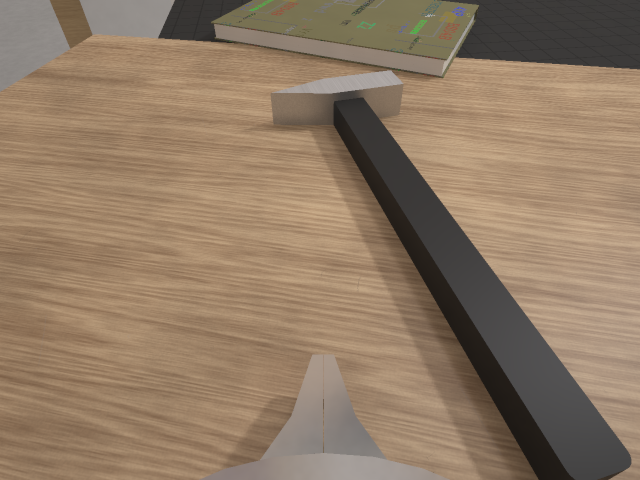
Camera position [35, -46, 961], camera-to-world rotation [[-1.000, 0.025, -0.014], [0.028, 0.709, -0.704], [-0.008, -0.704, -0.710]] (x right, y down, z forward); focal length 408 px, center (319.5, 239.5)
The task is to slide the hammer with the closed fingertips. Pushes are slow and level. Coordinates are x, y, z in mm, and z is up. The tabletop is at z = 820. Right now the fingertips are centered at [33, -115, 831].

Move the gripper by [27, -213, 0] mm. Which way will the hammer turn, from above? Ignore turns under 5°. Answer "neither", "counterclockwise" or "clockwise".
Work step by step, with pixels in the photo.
The push goes from [323, 365] to [274, 89].
In the photo, it goes mostly up.
The center of mass is at [355, 112].
The push's line passes left of the center of mass.
Pushing up, left of the center of mass, turns it clockwise.
Answer: clockwise

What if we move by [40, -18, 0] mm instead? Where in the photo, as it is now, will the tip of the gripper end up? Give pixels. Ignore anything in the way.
[214, 324]
